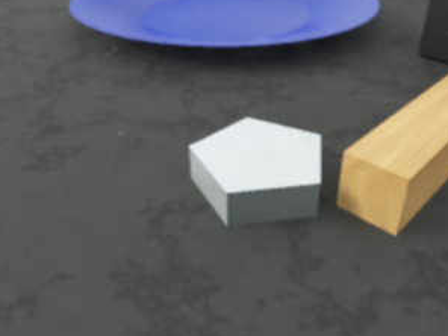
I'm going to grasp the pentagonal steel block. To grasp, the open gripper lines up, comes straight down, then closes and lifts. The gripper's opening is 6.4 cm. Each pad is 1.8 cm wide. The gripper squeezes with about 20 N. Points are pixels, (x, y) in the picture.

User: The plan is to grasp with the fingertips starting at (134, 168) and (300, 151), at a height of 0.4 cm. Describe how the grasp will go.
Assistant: A finger hits the pentagonal steel block on the way in.
